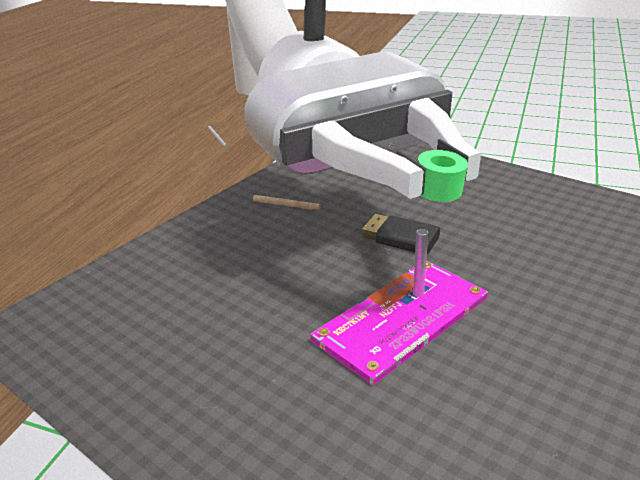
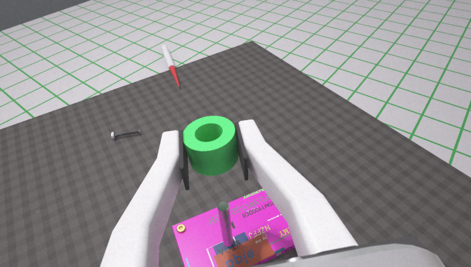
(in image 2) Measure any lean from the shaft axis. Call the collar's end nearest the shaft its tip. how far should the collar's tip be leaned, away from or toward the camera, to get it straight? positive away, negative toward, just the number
+3°

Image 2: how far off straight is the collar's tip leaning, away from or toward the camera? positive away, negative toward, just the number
-3°

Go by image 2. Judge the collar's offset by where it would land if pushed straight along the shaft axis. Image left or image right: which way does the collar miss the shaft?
Image left

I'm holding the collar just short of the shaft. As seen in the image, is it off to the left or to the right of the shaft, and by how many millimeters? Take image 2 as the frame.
To the left, 1.1 mm

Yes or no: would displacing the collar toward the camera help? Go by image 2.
Yes

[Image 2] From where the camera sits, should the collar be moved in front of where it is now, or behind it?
in front

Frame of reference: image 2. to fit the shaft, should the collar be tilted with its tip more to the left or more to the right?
left
